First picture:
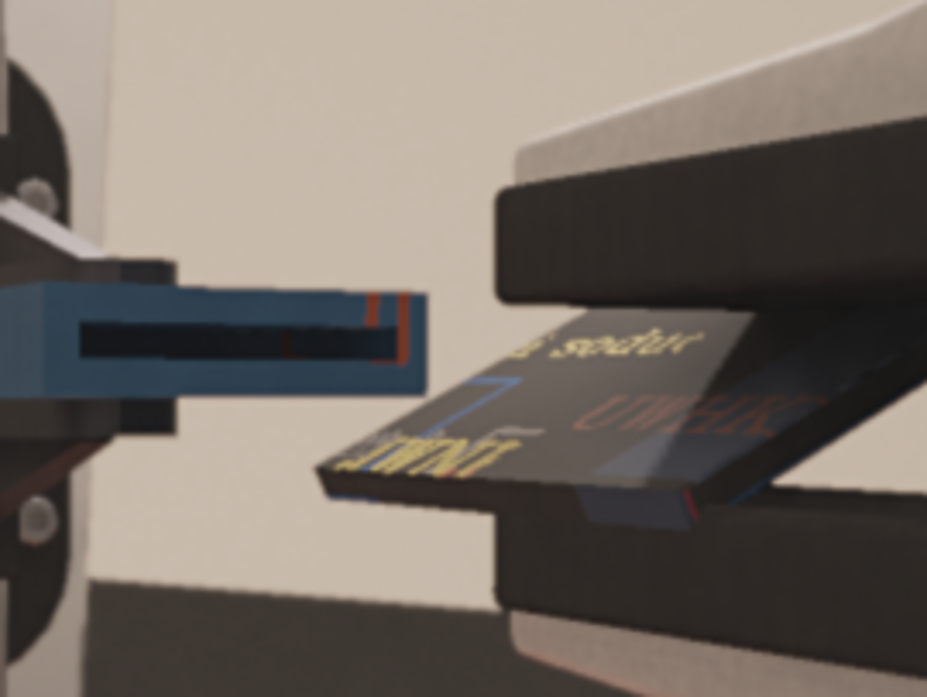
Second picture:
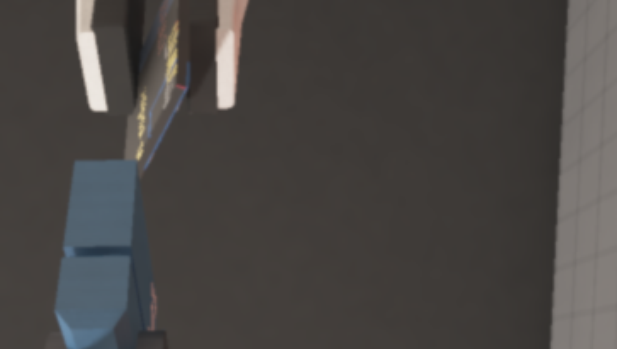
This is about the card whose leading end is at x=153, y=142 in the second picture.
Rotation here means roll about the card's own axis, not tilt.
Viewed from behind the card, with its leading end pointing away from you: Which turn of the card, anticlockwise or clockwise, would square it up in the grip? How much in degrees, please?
Clockwise, 26°

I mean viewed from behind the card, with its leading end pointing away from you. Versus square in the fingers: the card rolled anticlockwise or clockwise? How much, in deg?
Anticlockwise, 26°

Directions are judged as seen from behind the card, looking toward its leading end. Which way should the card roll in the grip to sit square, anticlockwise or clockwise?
Clockwise

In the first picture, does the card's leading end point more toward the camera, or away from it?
Away

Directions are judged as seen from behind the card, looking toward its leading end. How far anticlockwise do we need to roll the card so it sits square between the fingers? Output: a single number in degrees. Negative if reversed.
-26
